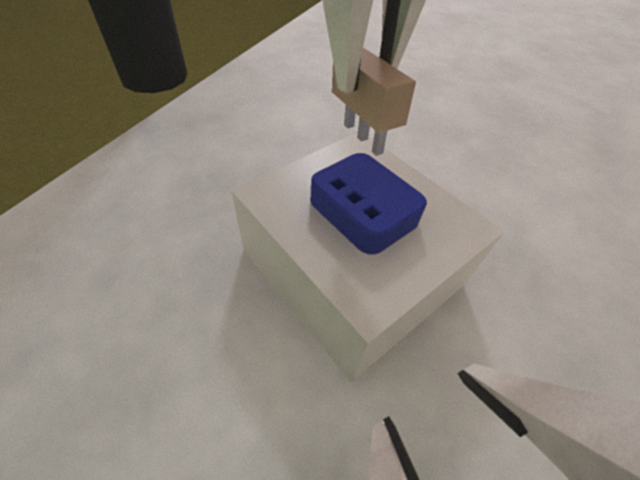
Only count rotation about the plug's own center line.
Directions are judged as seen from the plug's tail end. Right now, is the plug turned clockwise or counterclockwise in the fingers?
clockwise
